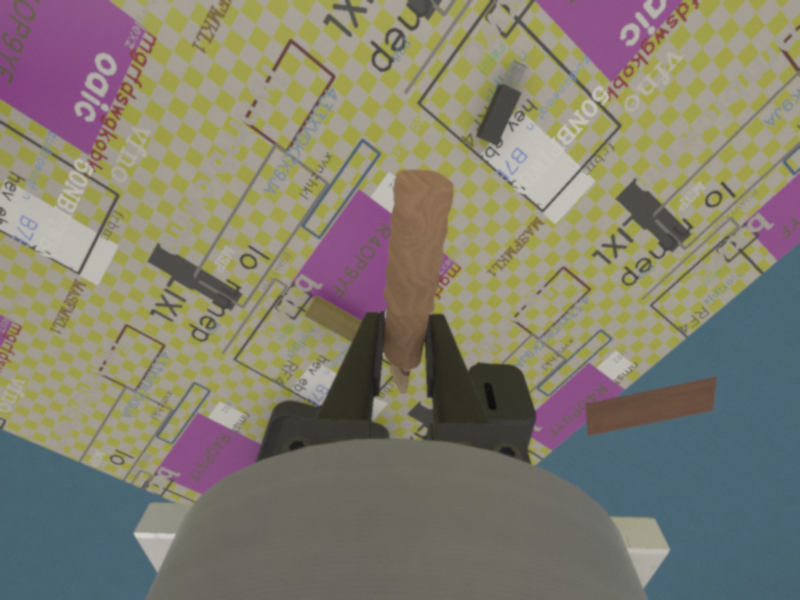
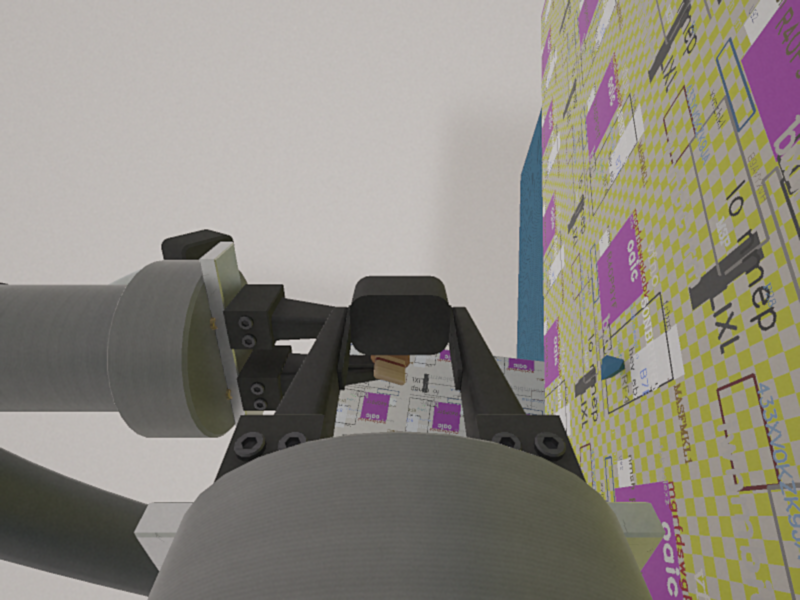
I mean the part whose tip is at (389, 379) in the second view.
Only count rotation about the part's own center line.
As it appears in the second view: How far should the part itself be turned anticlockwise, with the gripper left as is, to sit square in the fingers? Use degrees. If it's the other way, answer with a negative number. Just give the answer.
21
